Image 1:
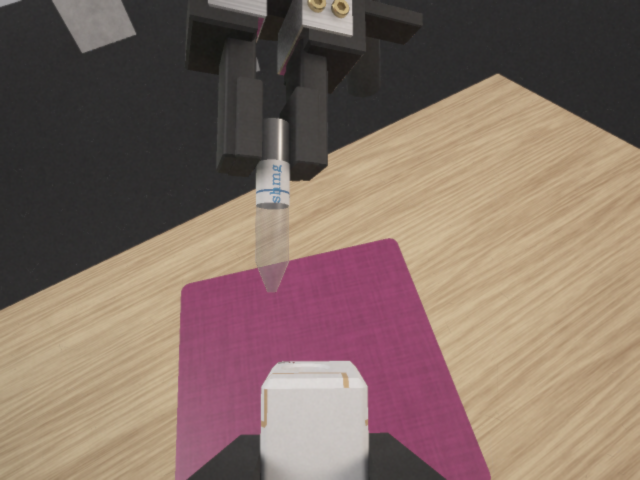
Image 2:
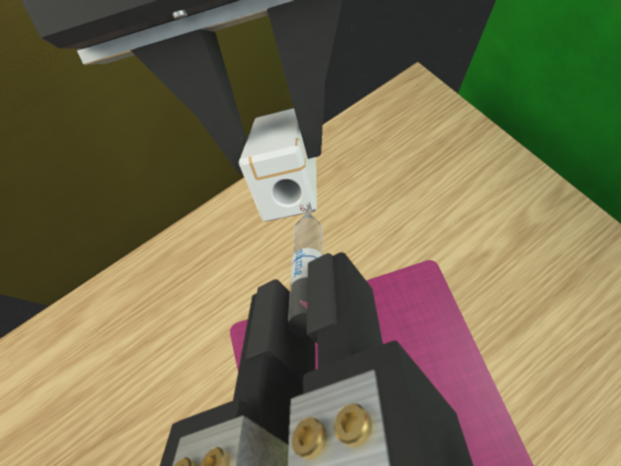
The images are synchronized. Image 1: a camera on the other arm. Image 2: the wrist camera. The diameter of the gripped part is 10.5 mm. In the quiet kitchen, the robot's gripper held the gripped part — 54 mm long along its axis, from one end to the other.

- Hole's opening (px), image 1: [305, 367]
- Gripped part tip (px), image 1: [271, 292]
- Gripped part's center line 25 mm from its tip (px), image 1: [272, 212]
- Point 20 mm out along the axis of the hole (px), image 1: [305, 300]
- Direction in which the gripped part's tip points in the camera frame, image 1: [0.01, 0.99, -0.14]
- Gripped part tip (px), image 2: [308, 215]
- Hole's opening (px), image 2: [286, 193]
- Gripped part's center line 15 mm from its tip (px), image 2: [308, 238]
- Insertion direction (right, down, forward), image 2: [0.00, -0.59, 0.80]
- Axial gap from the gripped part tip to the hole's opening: 22.4 mm
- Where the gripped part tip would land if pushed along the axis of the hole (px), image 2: [308, 187]
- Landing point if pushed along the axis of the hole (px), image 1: [271, 367]
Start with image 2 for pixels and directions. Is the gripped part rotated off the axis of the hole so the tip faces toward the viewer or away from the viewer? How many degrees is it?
0°
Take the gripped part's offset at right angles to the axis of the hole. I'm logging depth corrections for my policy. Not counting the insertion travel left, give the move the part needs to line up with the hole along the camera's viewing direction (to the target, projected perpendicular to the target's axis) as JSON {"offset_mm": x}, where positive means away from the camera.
{"offset_mm": 3.7}
